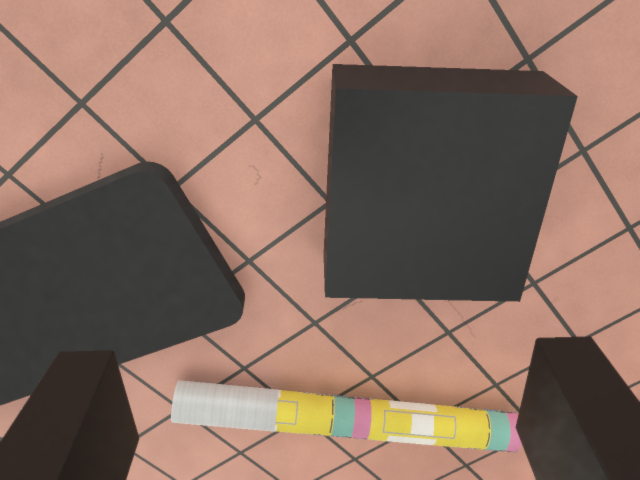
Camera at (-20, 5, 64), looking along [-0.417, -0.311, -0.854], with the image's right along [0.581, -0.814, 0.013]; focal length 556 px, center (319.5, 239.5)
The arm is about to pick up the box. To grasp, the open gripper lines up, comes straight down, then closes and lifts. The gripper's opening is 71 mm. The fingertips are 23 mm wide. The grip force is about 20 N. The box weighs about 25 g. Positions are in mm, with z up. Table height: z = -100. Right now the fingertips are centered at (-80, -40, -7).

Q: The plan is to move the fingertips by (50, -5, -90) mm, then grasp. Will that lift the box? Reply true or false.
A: true
